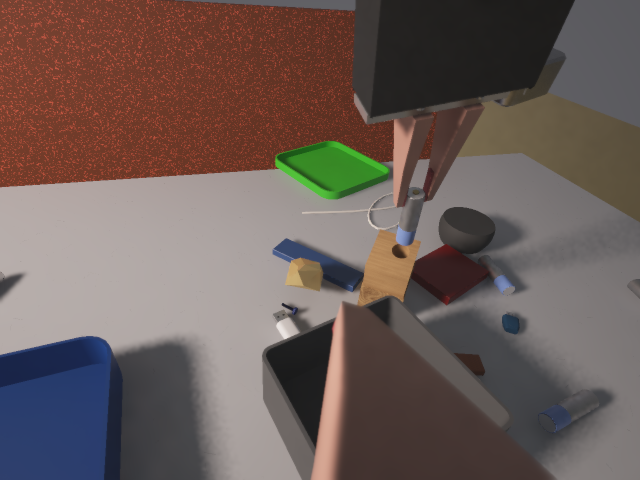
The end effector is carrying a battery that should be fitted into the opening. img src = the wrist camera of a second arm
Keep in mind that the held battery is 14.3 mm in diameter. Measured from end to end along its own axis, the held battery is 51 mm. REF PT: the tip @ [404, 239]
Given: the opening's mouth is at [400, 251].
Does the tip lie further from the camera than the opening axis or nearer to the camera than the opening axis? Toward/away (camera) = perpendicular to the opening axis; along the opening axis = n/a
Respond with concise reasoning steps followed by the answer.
Tip at [404, 239], opening at [400, 251]
Gap along the axis ≈ 19.0 mm
Pushed straight in, it lands at [401, 252]
Its miss has a component of 1.6 px nearer to the camera
Scale that way ≈ 0.93 px/mm
Offset = 1.6 / 0.93 = 1.7 mm
Answer: nearer

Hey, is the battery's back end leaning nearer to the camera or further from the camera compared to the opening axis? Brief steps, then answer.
If it were straight, the battery would be seen about 38° from end-on
It's seen about 44° from end-on
Its back end leans 44 - 38 = 6° further from the camera, so its tip points nearer to the camera
Answer: further

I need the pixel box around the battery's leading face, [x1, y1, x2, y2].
[395, 233, 413, 246]

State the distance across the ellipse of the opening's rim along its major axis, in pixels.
18

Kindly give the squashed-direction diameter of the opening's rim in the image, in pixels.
14

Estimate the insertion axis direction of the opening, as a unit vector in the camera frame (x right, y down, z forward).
[0.04, 0.61, 0.79]

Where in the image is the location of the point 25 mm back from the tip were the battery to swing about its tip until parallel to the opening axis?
[409, 220]
